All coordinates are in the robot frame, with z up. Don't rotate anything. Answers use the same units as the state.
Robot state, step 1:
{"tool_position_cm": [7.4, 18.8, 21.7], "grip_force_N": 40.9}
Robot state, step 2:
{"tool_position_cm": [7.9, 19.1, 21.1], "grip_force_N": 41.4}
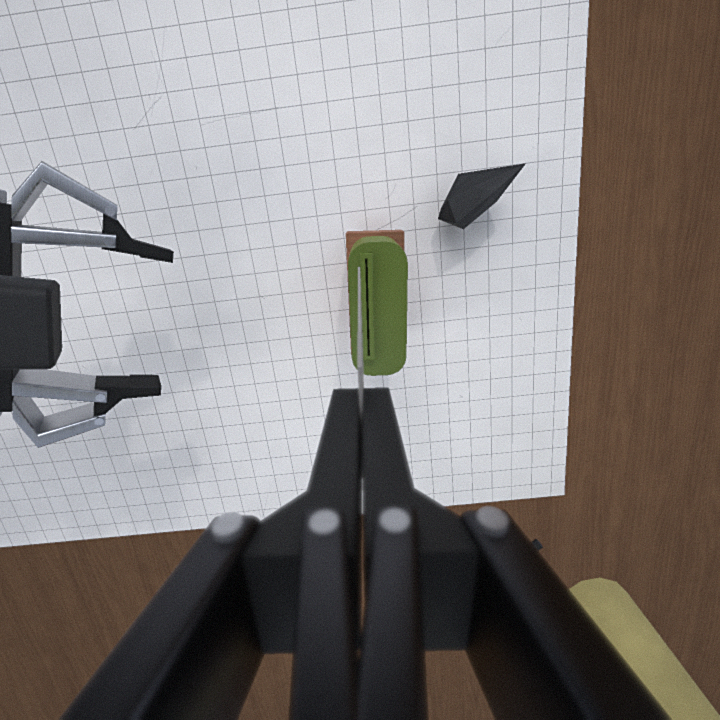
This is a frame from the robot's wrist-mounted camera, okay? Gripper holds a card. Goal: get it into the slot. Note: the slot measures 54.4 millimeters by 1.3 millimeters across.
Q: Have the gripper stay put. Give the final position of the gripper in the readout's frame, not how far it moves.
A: [7.9, 19.1, 21.1]
